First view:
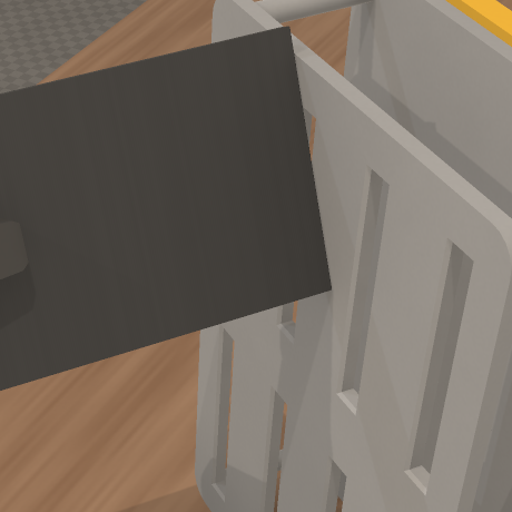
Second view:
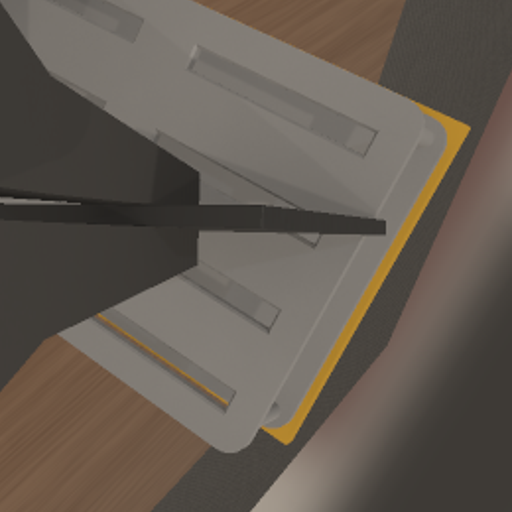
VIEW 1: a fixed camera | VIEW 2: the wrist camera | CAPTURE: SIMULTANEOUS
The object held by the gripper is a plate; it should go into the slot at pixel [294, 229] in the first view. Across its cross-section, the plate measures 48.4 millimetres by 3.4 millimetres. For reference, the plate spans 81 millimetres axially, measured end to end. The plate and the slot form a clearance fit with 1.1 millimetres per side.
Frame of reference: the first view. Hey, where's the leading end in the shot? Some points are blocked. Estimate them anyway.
(307, 161)
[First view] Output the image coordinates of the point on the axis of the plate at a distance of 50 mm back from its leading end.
(55, 229)
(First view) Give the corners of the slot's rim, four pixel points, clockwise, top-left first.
(297, 105), (313, 120), (292, 340), (278, 324)
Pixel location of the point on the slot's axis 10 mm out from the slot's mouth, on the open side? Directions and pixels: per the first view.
(248, 242)
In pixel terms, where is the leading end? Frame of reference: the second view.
(282, 225)
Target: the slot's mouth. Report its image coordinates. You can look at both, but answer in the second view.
(231, 185)
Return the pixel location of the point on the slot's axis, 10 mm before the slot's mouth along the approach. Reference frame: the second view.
(215, 183)
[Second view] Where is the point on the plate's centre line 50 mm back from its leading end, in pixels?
(197, 220)
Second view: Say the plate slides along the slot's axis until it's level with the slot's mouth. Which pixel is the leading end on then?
(283, 225)
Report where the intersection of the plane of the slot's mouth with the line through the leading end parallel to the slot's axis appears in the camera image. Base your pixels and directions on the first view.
(308, 161)
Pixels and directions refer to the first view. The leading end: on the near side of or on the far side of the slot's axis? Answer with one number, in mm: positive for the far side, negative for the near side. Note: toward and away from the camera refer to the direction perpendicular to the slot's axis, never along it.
-12.1
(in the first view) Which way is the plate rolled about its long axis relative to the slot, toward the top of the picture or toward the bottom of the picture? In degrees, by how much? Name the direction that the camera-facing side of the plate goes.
up, 27 degrees
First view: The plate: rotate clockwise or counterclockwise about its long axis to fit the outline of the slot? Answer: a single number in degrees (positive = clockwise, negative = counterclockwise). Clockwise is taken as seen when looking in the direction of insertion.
27
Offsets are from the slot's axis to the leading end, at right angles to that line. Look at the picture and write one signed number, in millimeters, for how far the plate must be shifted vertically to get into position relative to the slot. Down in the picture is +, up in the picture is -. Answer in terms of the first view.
+11.6 mm
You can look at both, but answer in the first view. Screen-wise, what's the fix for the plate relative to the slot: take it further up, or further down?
Take it further down on the screen.
